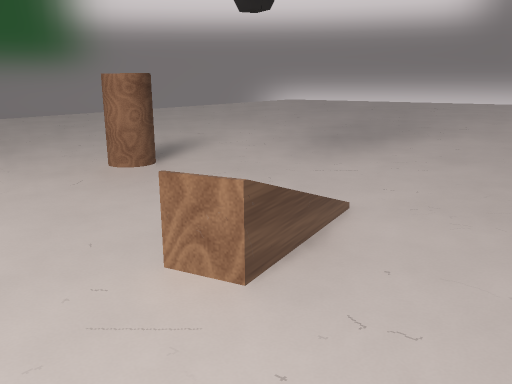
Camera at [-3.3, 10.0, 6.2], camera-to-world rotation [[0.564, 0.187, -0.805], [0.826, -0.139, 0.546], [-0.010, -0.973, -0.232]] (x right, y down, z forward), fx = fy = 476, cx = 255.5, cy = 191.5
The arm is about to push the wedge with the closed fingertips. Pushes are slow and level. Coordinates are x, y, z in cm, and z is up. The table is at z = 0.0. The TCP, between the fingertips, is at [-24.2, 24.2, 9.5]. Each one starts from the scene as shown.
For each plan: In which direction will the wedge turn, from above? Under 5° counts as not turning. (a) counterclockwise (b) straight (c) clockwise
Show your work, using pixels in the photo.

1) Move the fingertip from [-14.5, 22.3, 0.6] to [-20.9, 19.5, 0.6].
Center of mass: [256, 214]
Path: [364, 238] to [210, 212]
Looking along the push, its line passes 0.9 cm right of the center of mass.
Pushing on the right turns it counterclockwise.
Answer: a

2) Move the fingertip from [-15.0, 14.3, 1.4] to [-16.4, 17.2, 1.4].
Center of mass: [256, 214]
Path: [146, 260] to [213, 228]
The line of the push goes through the center of mass.
That leaves almost no lever to turn it.
Answer: b

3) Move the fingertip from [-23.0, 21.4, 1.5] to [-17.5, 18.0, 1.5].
Center of mass: [256, 214]
Path: [221, 177] to [219, 214]
Looking along the push, its line passes 1.4 cm right of the center of mass.
Pushing on the right turns it counterclockwise.
Answer: a

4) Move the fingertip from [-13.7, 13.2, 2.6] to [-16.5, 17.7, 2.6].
Center of mass: [256, 214]
Path: [117, 242] to [225, 192]
The line of the push goes through the center of mass.
That leaves almost no lever to turn it.
Answer: b
